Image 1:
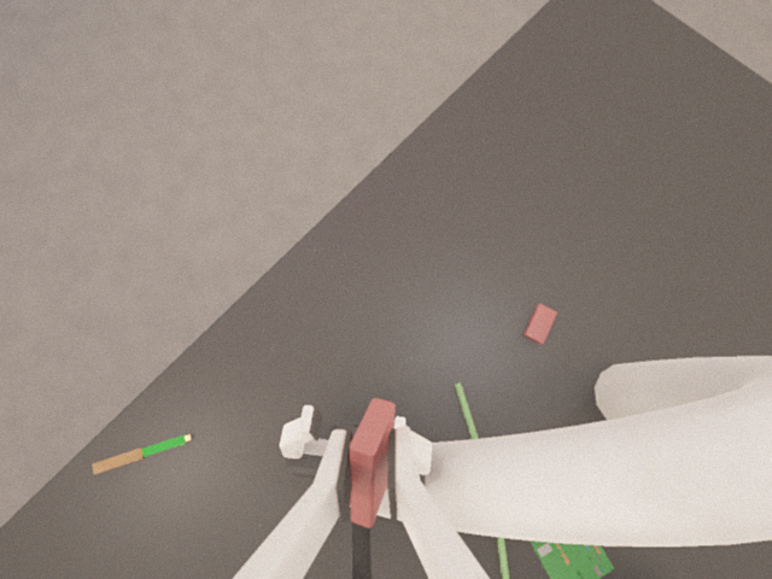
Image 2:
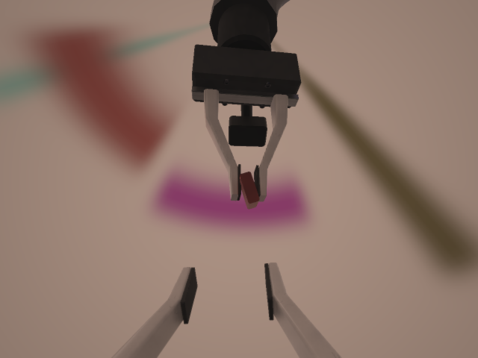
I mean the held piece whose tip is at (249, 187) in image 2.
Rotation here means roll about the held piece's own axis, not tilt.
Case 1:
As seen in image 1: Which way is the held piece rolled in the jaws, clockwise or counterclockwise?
clockwise
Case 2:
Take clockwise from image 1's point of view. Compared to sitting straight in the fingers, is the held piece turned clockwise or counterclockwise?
clockwise
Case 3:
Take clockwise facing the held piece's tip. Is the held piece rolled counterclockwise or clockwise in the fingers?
counterclockwise
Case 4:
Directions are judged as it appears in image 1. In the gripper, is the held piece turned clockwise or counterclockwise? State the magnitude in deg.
clockwise, 18°
